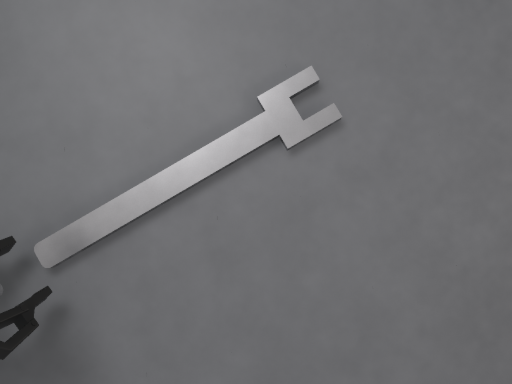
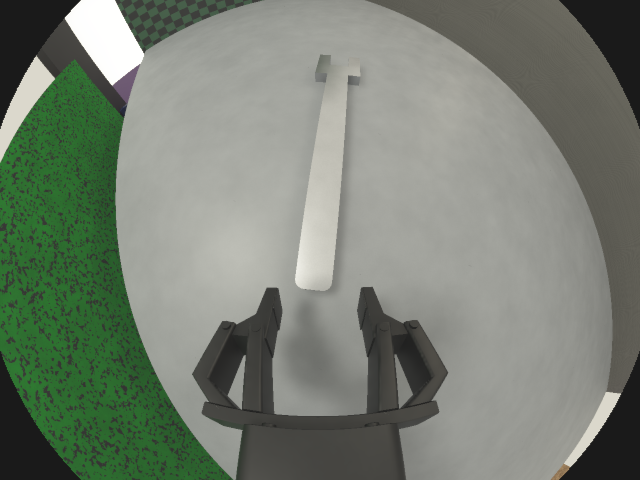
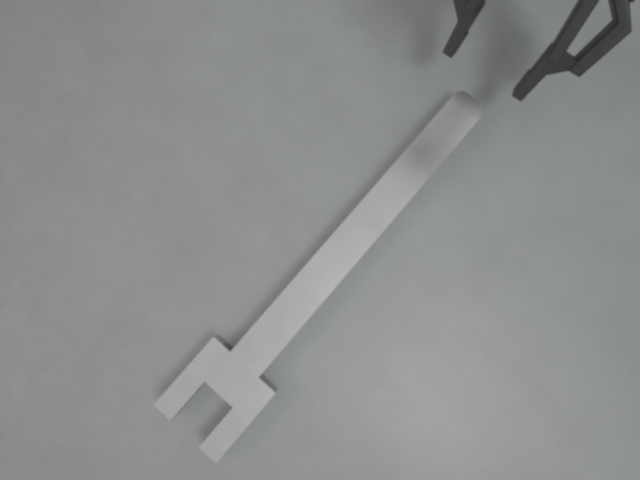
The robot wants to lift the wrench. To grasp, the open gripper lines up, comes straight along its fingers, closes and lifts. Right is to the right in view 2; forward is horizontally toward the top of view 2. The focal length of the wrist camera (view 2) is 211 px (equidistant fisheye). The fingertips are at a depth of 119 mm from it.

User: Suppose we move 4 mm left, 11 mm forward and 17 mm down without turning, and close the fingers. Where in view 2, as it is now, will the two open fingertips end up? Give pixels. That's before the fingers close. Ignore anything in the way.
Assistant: (279, 283) and (347, 283)

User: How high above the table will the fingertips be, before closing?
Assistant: 16 mm

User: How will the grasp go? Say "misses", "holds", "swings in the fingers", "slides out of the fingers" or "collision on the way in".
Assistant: slides out of the fingers
